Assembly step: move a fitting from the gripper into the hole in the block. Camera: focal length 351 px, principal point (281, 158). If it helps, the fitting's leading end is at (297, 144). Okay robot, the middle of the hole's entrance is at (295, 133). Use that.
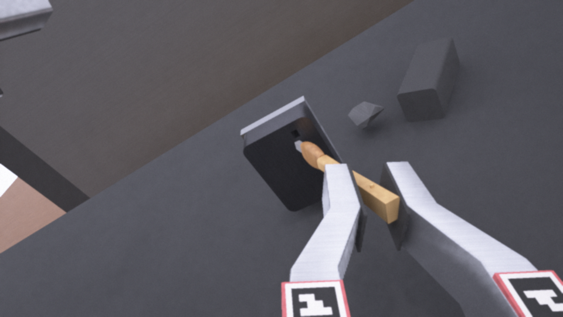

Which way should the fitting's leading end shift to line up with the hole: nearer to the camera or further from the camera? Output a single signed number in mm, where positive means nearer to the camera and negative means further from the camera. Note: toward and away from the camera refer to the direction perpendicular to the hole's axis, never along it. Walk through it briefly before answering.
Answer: Tip at (297, 144), hole at (295, 133)
Gap along the axis ≈ 0.9 mm
Pushed straight in, it lands at (297, 143)
Its miss has a component of 9.5 px further from the camera
Scale that way ≈ 1.49 px/mm
Offset = 9.5 / 1.49 = 6.4 mm
=> 6.4

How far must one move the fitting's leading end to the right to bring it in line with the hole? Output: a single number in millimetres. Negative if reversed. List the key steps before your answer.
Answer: Tip at (297, 144), hole at (295, 133)
Gap along the axis ≈ 0.9 mm
Pushed straight in, it lands at (297, 143)
Its miss has a component of 0.1 px to the right
Scale that way ≈ 1.77 px/mm
Offset = 0.1 / 1.77 = 0.1 mm
=> -0.1

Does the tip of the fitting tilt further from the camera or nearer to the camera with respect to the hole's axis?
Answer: Further

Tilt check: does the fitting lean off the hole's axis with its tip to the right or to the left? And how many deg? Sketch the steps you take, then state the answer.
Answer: Tip at (297, 144)
50 mm back along its center line: (346, 178)
If it were straight, that would be at (306, 204)
The difference has a component of 44.0 px to the right
At about 2.22 px/mm, that's 44.0 / 2.22 = 19.8 mm
Its back end leans asin(19.8 / 50) = 23° that way, so its tip points to the left
=> 23° left
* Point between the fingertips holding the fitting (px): (363, 181)
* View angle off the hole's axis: 32°
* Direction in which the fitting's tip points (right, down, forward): [-0.41, -0.34, 0.85]
